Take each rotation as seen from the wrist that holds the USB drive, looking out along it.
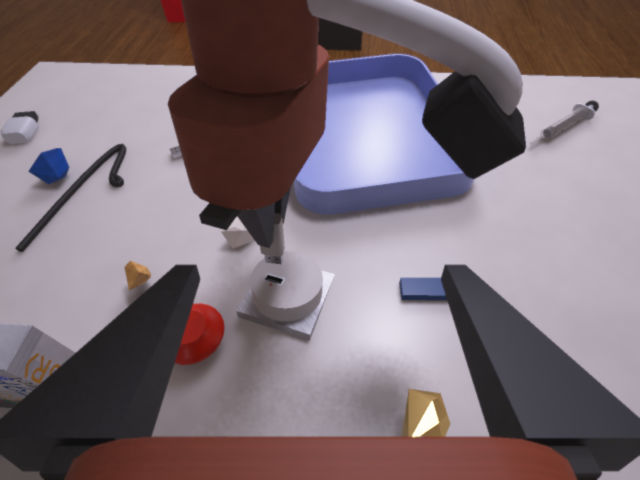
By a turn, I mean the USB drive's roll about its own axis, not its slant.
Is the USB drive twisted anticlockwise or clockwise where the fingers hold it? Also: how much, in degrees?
anticlockwise, 10 deg
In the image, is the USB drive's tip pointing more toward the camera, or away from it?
away
